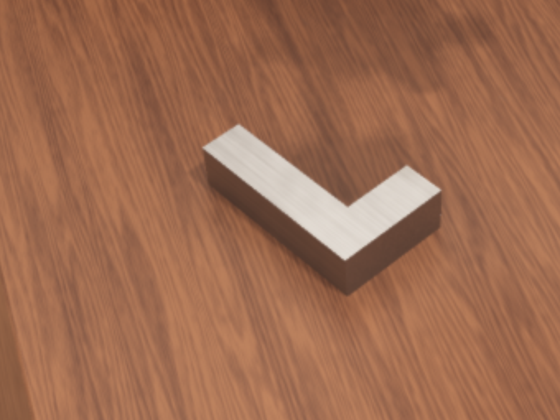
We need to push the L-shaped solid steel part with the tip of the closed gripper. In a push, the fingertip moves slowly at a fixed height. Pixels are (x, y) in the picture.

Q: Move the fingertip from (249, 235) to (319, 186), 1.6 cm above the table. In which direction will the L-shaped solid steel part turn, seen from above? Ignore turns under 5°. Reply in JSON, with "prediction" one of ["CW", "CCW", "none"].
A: {"prediction": "CW"}

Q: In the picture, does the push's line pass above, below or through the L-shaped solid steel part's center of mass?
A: Above it

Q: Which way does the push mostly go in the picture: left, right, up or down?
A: right
